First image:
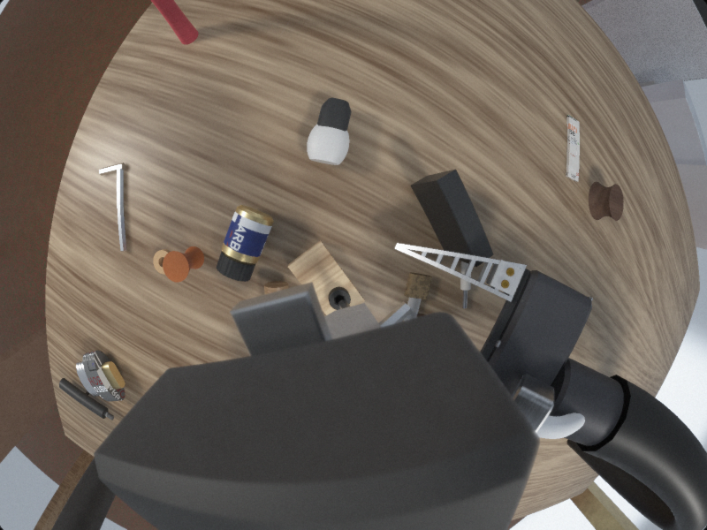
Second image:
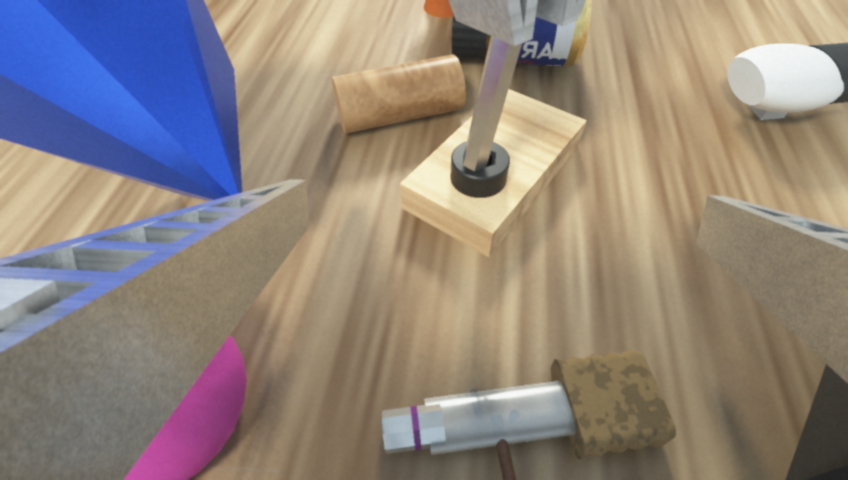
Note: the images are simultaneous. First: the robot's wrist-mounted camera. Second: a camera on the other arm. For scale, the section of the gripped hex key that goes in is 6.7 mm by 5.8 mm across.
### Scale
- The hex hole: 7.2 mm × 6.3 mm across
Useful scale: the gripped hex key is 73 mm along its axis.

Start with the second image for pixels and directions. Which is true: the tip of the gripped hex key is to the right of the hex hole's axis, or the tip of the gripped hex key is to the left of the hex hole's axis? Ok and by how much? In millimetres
left, 2 mm
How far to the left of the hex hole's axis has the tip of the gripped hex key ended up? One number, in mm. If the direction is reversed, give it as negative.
2
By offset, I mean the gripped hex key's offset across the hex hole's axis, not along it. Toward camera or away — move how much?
3 mm away from the camera.
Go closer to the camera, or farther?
Farther.
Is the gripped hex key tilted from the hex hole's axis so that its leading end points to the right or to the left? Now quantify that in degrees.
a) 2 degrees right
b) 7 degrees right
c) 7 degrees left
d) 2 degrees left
c
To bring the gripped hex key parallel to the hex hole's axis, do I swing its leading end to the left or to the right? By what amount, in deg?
right, 7 degrees
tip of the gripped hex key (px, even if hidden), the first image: (342, 303)
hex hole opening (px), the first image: (339, 300)
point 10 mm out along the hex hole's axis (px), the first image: (341, 305)
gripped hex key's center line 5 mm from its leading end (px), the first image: (343, 305)
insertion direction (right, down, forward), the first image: [-0.14, -0.21, 0.97]
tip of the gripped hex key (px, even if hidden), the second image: (474, 163)
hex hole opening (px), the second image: (480, 157)
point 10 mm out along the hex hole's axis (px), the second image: (484, 126)
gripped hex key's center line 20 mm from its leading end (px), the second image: (490, 99)
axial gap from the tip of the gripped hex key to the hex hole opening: 0 mm
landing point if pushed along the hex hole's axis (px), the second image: (473, 164)
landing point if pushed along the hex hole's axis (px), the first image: (342, 303)
